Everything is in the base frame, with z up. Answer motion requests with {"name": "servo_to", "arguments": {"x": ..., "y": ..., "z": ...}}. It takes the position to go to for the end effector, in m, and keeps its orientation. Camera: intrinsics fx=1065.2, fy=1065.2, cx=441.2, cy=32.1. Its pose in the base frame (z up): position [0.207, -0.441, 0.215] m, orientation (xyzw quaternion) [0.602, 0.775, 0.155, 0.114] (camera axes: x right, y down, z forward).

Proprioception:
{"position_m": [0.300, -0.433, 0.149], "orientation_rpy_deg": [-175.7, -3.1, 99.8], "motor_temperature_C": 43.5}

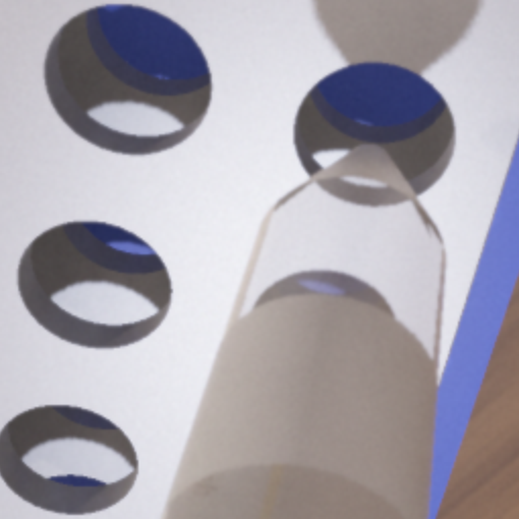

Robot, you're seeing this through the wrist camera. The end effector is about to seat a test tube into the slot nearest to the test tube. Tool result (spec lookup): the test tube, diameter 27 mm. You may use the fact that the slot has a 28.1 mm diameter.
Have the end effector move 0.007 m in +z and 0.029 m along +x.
{"name": "servo_to", "arguments": {"x": 0.329, "y": -0.433, "z": 0.156}}
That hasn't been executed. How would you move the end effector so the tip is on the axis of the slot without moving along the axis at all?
{"name": "servo_to", "arguments": {"x": 0.302, "y": -0.432, "z": 0.149}}
